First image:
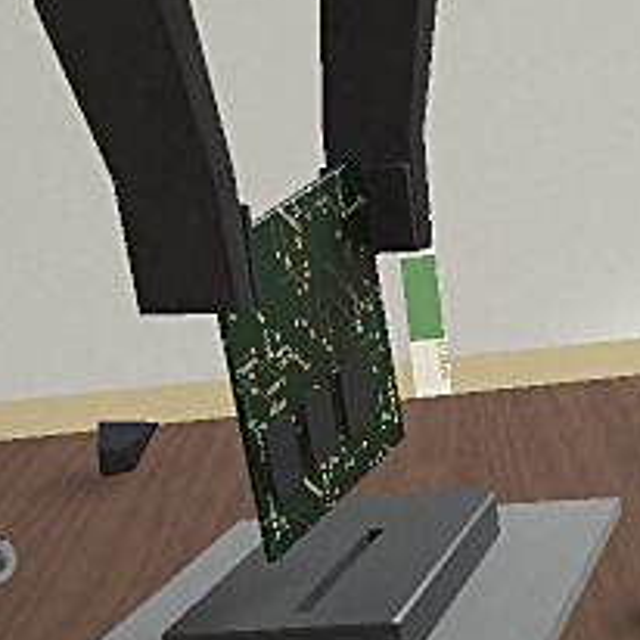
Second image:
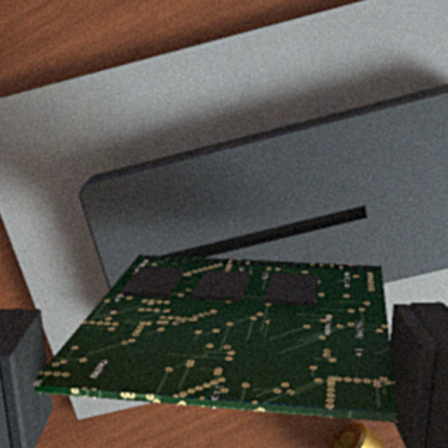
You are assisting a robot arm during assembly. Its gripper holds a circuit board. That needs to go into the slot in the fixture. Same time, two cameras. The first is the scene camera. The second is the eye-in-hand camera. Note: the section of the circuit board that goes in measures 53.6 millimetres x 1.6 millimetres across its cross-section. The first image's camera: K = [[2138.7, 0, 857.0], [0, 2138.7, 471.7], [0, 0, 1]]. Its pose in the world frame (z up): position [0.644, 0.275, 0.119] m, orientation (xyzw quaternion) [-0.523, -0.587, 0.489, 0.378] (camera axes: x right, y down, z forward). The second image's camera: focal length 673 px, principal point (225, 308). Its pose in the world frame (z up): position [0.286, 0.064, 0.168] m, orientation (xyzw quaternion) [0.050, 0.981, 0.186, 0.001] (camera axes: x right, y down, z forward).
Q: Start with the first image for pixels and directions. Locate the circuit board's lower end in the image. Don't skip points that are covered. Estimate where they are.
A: (340, 497)

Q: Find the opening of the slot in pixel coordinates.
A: (341, 567)

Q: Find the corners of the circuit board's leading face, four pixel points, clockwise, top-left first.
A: (268, 561), (396, 439), (404, 439), (277, 561)

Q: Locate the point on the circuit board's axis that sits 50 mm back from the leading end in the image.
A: (293, 241)

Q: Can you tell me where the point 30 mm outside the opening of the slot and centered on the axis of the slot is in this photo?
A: (320, 411)

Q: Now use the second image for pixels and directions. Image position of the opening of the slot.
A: (252, 239)

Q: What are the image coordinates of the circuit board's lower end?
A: (257, 263)

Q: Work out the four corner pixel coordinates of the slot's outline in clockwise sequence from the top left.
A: (139, 260), (365, 205), (367, 218), (142, 272)

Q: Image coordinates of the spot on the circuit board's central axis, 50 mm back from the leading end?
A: (215, 377)

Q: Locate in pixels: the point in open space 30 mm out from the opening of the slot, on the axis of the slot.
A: (260, 280)

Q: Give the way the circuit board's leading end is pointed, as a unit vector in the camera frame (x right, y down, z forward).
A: [0.17, -0.41, 0.90]

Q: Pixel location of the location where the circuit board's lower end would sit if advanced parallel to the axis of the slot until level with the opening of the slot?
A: (253, 245)

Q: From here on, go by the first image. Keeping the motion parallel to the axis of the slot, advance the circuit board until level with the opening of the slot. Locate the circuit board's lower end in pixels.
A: (349, 567)

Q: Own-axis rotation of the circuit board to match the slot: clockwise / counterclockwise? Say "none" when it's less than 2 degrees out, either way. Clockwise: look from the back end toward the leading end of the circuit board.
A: Counterclockwise

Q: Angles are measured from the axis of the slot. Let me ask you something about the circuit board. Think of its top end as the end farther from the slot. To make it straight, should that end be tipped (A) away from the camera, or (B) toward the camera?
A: A

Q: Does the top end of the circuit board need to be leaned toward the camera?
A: No

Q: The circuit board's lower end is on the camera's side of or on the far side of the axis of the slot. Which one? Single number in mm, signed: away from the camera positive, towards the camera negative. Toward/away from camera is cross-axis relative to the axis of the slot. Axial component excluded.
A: -0.5

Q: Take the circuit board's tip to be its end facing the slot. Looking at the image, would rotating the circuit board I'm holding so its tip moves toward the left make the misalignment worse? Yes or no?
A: No

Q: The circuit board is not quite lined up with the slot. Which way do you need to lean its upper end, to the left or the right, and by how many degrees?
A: To the right, 2.7°

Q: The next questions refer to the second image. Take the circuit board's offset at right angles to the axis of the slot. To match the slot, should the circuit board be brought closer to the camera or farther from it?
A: Closer
